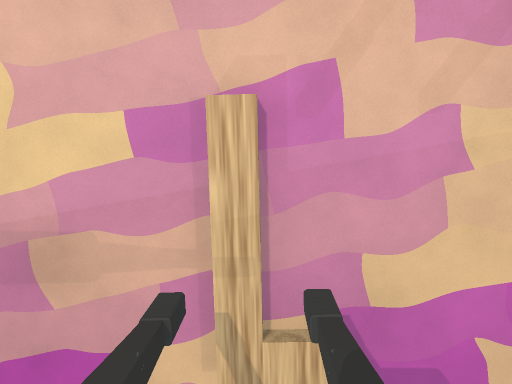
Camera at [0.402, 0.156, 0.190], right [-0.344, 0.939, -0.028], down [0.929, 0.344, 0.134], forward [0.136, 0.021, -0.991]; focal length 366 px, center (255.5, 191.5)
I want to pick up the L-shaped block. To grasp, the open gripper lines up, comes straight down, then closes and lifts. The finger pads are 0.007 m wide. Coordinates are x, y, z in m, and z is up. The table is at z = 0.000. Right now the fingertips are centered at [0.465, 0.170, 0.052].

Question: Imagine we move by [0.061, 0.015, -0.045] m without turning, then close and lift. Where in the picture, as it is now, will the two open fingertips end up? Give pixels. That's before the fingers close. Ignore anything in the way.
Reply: [194, 375] and [280, 373]

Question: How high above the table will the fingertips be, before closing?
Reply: 0.007 m

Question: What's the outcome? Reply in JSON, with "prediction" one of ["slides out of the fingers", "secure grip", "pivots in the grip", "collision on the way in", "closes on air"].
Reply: {"prediction": "collision on the way in"}
